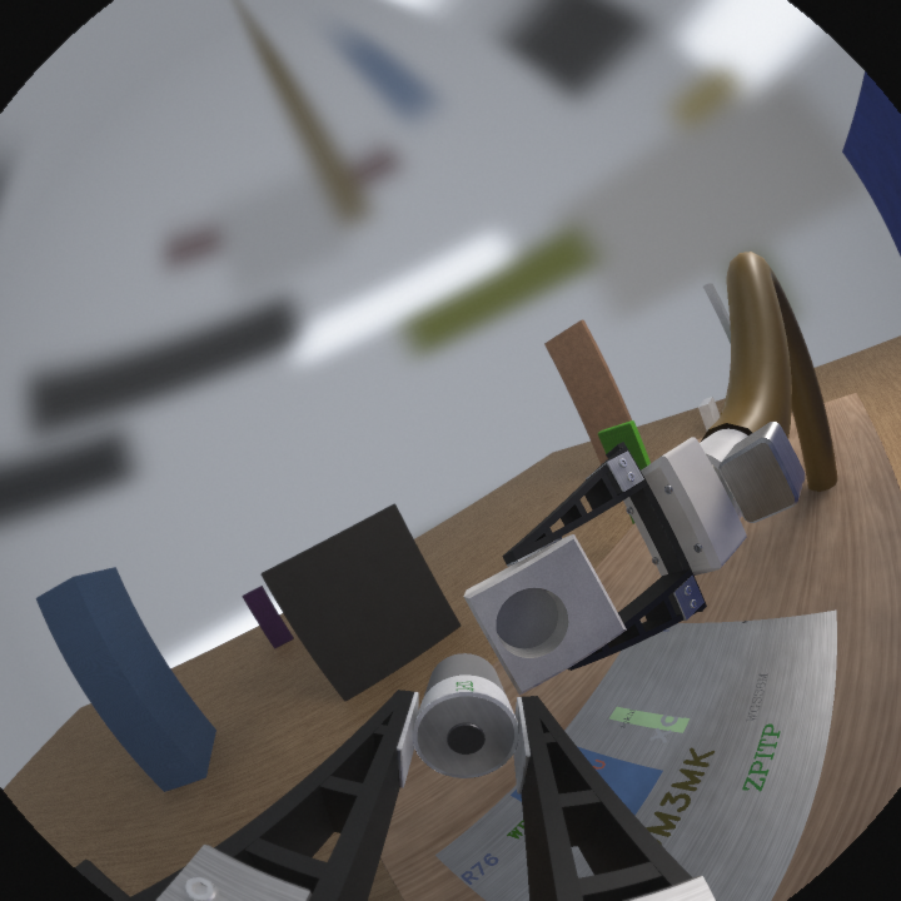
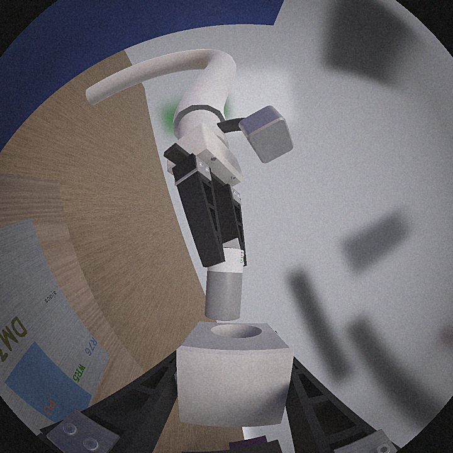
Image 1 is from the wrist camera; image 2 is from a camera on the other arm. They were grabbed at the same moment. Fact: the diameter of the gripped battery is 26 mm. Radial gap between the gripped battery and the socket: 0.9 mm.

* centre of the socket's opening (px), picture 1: (532, 623)
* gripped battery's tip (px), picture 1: (464, 685)
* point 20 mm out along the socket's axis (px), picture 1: (542, 632)
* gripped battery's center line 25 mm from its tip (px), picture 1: (464, 706)
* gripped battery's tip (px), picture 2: (222, 316)
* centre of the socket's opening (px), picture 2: (236, 330)
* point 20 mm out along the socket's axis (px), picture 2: (238, 295)
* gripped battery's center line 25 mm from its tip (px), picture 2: (224, 283)
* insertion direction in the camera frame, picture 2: [-0.04, 0.95, -0.30]
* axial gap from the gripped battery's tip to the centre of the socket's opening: 0.9 mm
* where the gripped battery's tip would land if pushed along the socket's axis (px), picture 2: (222, 317)
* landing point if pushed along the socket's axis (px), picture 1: (464, 684)

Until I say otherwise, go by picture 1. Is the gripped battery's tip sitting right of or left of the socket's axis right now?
left

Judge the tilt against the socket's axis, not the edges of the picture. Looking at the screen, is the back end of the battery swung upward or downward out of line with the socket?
upward

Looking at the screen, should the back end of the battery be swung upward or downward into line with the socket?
downward

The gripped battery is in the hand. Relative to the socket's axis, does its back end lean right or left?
right

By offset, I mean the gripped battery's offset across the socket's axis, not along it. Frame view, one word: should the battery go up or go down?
up

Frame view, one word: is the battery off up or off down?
down

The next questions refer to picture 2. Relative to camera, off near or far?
Far

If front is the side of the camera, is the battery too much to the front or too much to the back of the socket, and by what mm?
Too much to the back, 33.7 mm.
